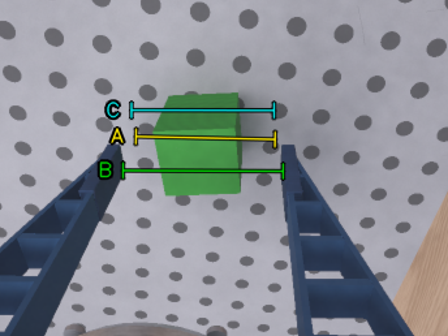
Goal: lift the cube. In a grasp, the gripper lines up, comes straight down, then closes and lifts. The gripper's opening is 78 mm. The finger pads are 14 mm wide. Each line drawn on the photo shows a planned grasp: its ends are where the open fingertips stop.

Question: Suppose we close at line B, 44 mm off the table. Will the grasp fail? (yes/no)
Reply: yes
